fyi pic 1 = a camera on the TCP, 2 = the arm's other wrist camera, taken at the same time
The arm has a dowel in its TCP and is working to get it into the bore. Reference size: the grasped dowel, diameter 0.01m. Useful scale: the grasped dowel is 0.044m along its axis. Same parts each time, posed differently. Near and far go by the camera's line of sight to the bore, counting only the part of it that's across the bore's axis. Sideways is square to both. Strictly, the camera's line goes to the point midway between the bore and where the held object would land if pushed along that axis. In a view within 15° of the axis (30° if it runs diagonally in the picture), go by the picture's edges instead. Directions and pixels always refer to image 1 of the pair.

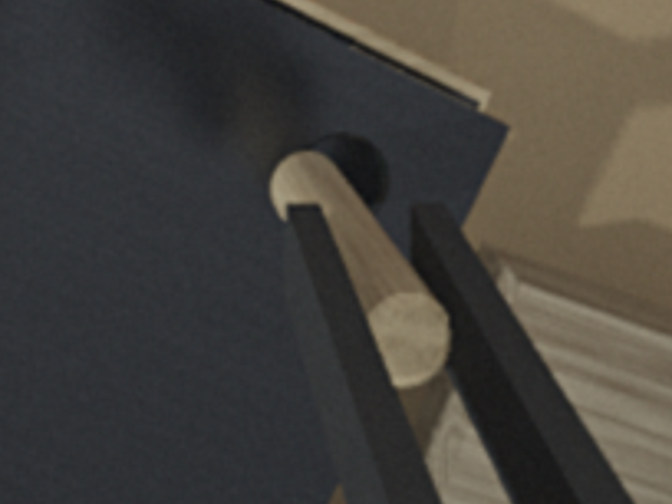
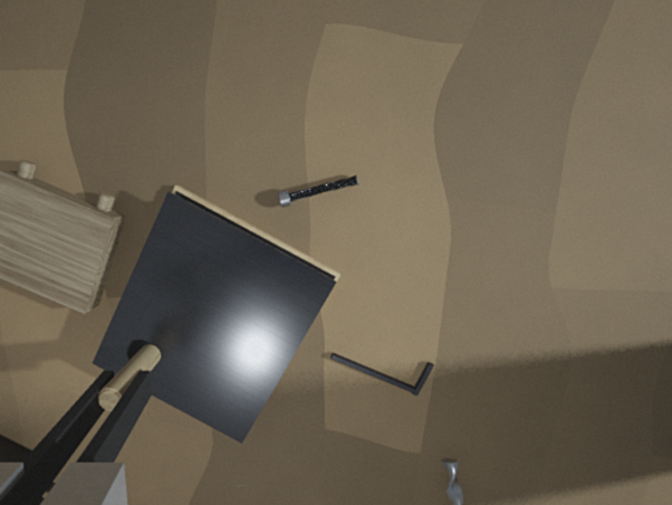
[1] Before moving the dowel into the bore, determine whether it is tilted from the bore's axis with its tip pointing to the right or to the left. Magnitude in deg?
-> right, 1°
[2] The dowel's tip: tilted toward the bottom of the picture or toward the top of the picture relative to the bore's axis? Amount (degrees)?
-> down, 1°
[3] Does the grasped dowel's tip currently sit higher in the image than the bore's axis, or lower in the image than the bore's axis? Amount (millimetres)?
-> 0.0 mm
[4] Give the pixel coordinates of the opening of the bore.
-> [341, 182]
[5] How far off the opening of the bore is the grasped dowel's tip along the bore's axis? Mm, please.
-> 0.2 mm

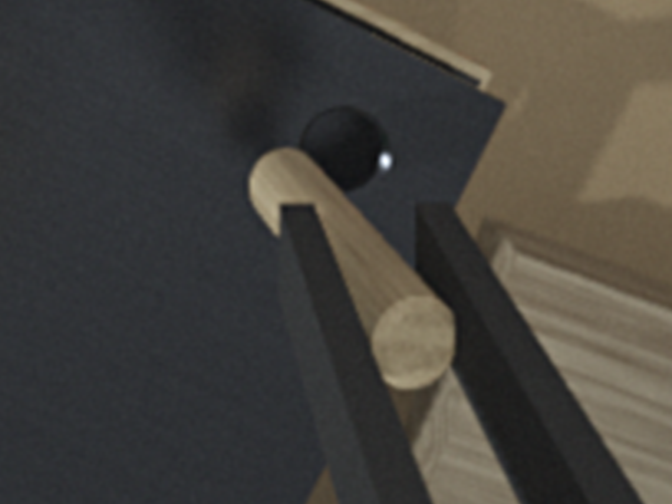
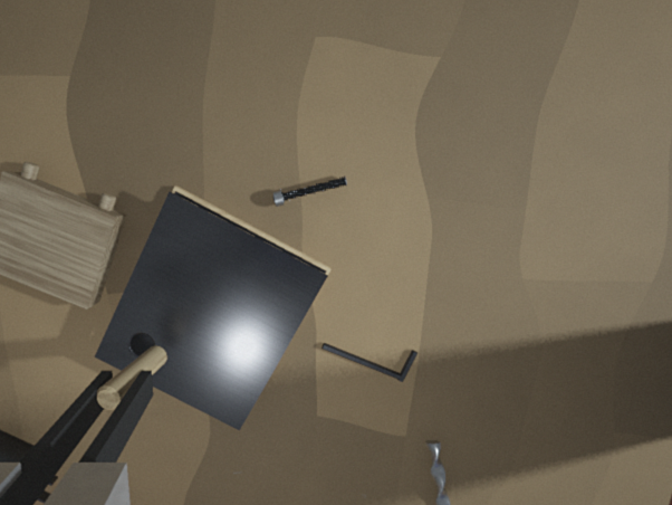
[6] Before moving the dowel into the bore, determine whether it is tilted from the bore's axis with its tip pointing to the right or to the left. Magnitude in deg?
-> left, 6°
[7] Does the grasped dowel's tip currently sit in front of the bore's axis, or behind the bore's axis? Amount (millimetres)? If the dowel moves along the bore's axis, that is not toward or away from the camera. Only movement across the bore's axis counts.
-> in front, 6.2 mm
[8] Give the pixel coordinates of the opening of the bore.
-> [343, 153]
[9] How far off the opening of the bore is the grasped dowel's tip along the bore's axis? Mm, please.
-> 10.2 mm
